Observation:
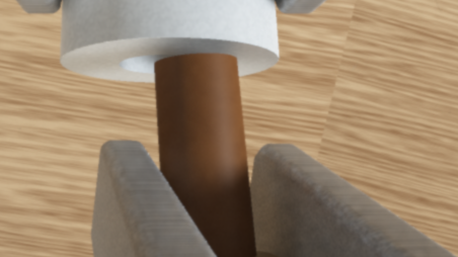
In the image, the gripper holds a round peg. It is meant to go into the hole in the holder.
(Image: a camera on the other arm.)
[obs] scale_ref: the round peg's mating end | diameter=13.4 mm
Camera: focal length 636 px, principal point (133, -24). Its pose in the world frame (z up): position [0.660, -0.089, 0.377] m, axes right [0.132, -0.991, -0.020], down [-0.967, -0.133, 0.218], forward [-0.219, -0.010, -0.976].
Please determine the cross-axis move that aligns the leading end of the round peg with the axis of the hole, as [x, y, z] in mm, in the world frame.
[-6.7, 3.4, -9.7]

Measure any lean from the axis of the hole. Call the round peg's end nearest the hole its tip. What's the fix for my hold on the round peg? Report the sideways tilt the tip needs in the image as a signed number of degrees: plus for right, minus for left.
3°

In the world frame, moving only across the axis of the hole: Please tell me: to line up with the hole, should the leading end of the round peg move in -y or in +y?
+y

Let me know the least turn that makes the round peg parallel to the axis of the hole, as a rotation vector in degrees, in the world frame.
[-1, 0, -2]

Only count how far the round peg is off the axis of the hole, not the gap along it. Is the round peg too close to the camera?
Yes.

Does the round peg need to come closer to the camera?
No.

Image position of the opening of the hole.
(166, 64)

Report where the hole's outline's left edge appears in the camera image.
(119, 65)

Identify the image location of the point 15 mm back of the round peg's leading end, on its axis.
(202, 158)

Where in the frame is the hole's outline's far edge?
(167, 73)

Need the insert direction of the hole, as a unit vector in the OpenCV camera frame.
[0.00, -0.94, 0.33]

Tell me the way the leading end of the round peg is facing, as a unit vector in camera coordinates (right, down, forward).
[-0.05, -0.94, 0.33]

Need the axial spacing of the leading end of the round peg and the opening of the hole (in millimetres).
1.9

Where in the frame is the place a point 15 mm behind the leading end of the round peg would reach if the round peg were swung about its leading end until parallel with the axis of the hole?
(198, 158)

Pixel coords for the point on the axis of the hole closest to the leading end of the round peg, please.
(166, 75)

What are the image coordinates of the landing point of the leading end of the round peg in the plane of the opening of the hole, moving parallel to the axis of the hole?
(194, 50)
